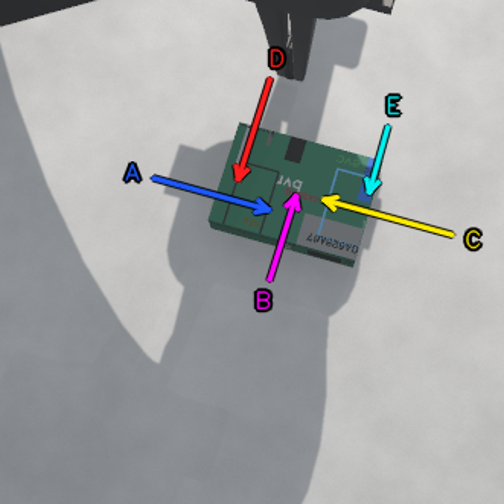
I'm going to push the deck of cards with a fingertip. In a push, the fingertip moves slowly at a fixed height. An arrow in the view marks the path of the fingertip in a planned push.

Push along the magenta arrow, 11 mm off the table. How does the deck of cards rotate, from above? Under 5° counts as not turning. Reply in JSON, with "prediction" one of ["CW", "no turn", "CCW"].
{"prediction": "no turn"}
